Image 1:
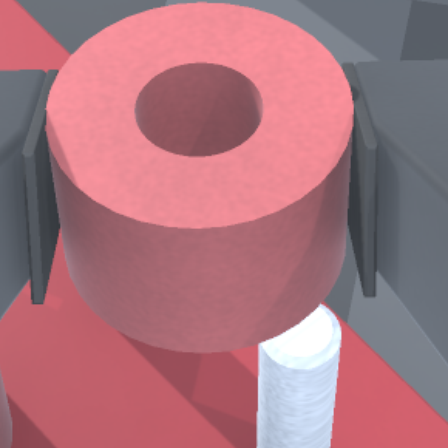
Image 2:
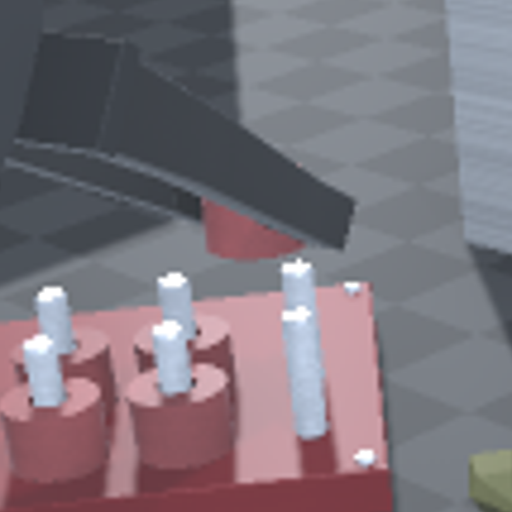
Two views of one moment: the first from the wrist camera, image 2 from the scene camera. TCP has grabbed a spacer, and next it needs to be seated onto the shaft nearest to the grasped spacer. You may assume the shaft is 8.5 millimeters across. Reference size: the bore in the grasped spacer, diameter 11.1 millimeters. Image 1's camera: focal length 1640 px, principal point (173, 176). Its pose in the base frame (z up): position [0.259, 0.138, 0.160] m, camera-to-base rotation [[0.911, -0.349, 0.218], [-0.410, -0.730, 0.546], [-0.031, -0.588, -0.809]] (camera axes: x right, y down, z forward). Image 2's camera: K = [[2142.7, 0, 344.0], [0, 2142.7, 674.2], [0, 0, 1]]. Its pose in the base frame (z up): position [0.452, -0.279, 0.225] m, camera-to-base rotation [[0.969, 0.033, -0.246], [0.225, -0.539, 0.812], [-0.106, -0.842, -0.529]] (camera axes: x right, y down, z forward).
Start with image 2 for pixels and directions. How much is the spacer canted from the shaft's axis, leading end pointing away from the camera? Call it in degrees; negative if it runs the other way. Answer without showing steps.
-4
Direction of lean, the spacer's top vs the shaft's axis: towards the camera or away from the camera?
Away
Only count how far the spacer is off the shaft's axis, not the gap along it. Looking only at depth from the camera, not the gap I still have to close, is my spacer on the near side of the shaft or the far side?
It's on the far side.
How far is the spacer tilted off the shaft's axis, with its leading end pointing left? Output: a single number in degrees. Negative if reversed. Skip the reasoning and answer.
+3
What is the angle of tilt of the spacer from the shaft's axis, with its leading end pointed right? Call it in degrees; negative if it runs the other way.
-3
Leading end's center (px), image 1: (204, 238)
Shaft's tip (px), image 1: (300, 328)
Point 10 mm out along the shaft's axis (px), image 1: (303, 276)
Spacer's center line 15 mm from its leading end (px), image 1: (199, 131)
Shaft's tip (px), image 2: (297, 314)
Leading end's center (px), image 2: (258, 244)
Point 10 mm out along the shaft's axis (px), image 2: (292, 277)
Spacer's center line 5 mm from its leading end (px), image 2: (256, 225)
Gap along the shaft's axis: 0.0177 m
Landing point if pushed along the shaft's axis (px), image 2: (267, 309)
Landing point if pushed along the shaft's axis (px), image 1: (207, 334)
